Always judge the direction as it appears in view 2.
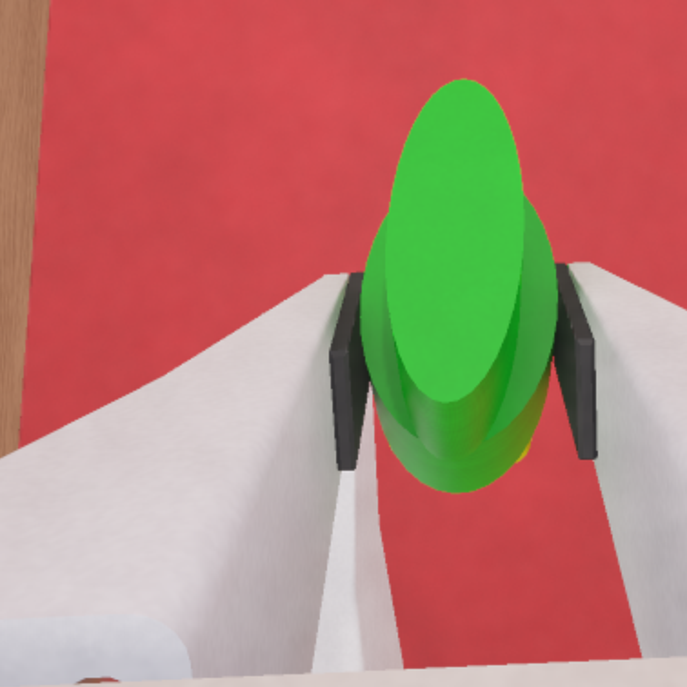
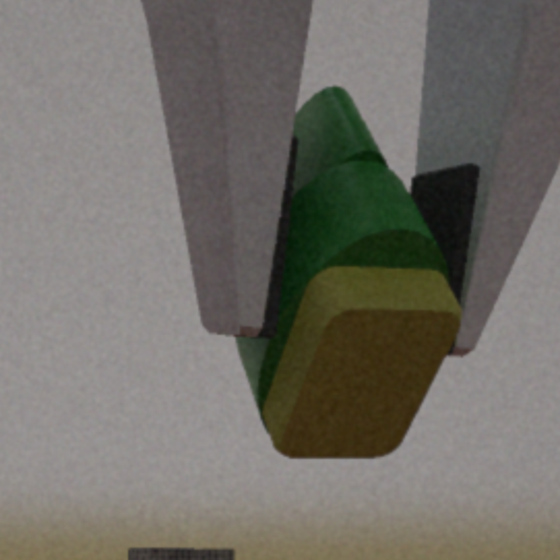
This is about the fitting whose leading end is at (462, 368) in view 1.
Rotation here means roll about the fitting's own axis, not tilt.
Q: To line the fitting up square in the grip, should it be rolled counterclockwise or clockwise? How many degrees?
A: 5° clockwise
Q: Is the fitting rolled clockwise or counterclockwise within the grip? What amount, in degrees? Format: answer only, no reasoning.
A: 5° counterclockwise
